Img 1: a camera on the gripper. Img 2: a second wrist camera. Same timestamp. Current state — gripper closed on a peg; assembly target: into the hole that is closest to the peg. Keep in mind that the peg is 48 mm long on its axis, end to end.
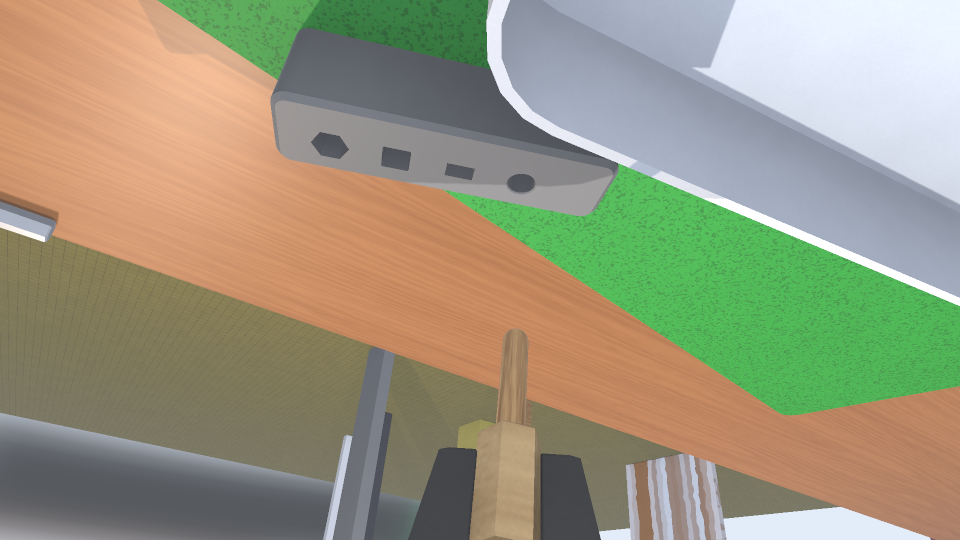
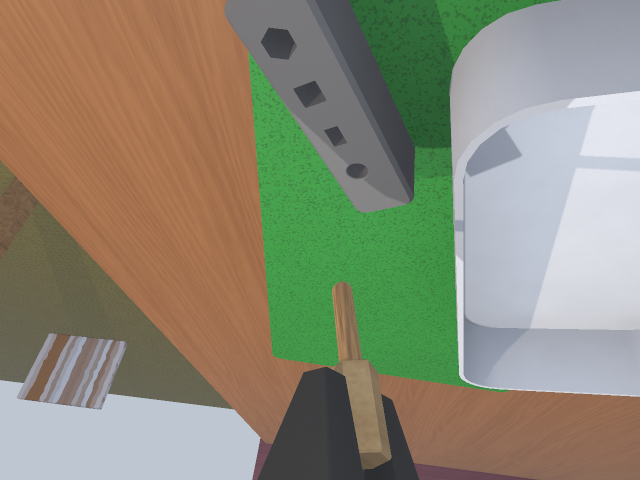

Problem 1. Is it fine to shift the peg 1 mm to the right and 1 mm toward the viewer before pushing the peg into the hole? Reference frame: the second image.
Not yet. Swing the peg's back end 10.9° to the left and 11.6° away from the viewer, pivoting on its tip. Then make that move, and push it straight in.
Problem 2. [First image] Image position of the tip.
(516, 332)
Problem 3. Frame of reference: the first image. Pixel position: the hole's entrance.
(521, 184)
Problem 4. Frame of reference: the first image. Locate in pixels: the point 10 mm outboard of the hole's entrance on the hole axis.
(520, 213)
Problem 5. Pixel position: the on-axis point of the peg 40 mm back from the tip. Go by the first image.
(506, 505)
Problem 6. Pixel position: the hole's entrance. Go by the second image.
(357, 171)
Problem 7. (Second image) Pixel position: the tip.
(341, 283)
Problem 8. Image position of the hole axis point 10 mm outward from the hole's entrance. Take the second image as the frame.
(354, 194)
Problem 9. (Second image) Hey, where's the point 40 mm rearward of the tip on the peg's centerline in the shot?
(358, 424)
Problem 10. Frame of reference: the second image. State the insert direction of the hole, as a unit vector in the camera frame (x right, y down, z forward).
[0.13, -0.82, 0.56]
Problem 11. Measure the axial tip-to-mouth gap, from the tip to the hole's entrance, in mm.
43 mm
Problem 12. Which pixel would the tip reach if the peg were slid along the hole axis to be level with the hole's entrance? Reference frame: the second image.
(354, 173)
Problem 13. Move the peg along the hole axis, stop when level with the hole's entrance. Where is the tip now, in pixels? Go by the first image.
(521, 187)
